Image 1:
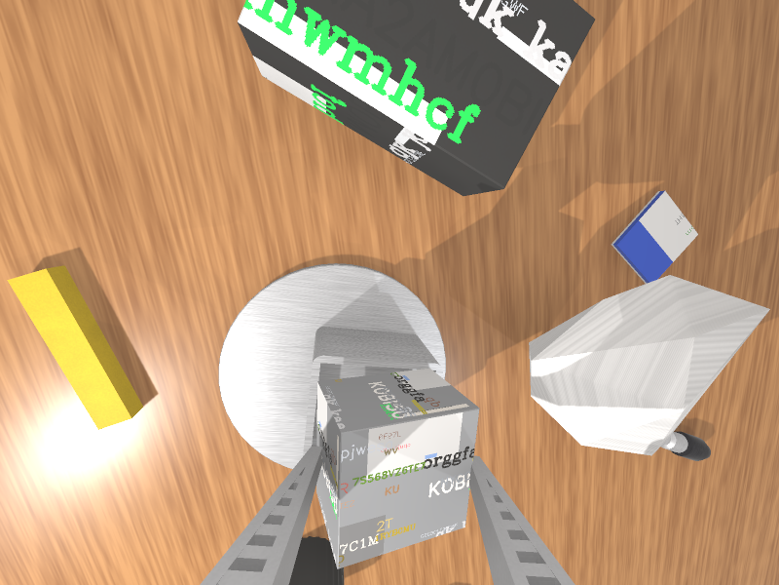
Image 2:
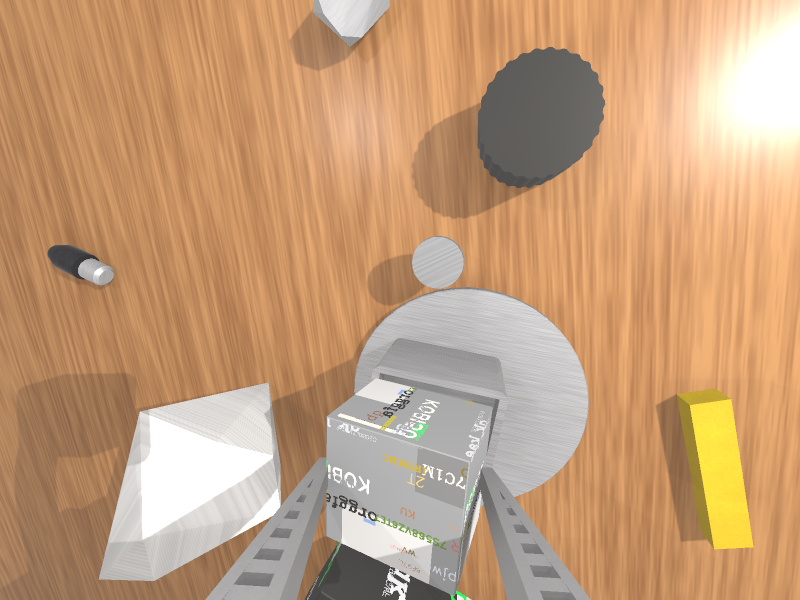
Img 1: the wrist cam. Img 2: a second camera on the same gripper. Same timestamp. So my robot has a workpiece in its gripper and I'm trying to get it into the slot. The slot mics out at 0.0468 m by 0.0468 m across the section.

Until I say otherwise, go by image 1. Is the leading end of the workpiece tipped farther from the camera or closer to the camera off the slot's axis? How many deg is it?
3 deg closer
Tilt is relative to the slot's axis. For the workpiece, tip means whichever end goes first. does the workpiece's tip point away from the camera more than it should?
no
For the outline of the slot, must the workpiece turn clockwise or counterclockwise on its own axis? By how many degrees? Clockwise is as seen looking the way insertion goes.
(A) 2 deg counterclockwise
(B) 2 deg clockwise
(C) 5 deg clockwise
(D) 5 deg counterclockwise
C
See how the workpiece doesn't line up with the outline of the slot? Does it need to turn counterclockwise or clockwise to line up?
clockwise
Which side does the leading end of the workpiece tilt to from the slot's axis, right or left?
left
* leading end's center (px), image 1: (374, 427)
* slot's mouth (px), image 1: (372, 419)
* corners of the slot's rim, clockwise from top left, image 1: (320, 362), (436, 370), (418, 469), (309, 469)
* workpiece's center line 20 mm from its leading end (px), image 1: (394, 459)
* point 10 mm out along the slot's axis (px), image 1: (375, 434)
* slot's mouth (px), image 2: (428, 438)
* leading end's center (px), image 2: (426, 445)
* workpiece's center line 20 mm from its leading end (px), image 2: (405, 476)
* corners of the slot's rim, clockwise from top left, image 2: (379, 373), (499, 399), (475, 502), (366, 473)
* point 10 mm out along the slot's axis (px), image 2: (424, 453)
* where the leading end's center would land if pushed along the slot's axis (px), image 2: (428, 438)
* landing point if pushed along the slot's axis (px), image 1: (372, 420)
